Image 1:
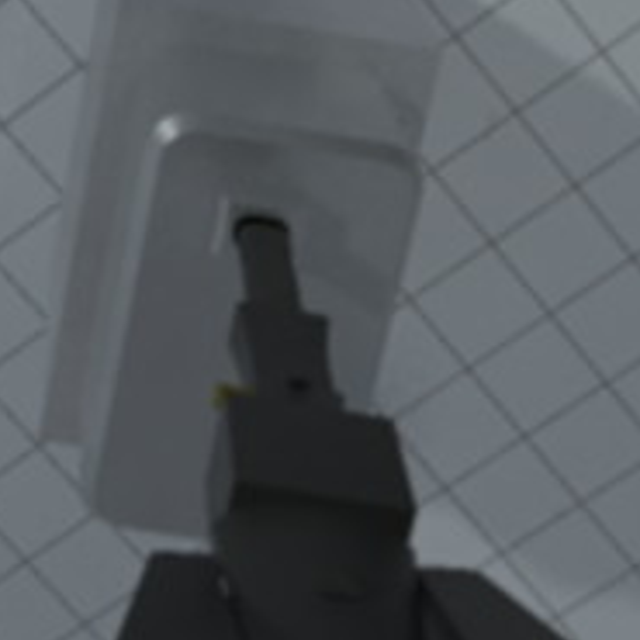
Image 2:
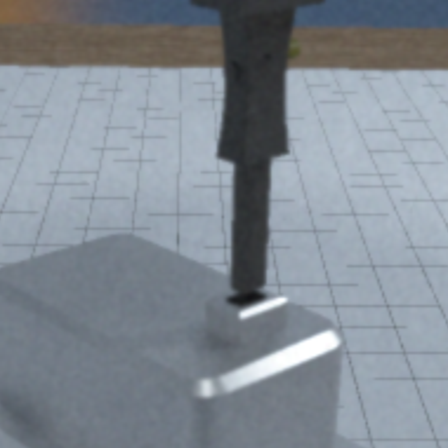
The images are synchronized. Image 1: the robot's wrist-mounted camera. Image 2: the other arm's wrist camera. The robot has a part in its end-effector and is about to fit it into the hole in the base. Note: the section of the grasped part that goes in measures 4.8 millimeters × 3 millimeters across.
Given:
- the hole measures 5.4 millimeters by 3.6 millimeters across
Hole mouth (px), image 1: (261, 234)
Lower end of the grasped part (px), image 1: (263, 239)
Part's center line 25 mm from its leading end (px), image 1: (289, 396)
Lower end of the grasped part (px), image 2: (248, 286)
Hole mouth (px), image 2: (246, 298)
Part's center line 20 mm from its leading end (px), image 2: (254, 117)
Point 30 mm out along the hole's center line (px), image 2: (254, 38)
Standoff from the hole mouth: 1.6 mm
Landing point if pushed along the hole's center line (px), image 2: (247, 298)
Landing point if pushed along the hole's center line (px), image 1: (261, 231)
